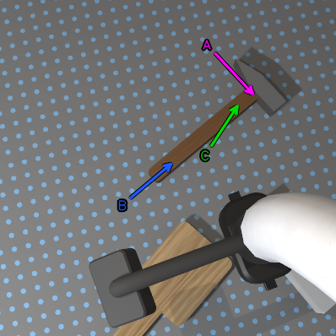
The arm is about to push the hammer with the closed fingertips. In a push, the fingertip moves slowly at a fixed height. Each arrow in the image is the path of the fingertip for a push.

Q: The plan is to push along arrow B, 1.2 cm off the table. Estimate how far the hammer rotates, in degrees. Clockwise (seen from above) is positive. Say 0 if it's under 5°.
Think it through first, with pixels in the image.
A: The push goes from [130, 197] to [170, 164].
In the image, it goes mostly right.
The center of mass is at [253, 95].
The push's line passes through the center of mass.
Pushing right, through the center of mass, slides it with almost no turn.
Answer: 0
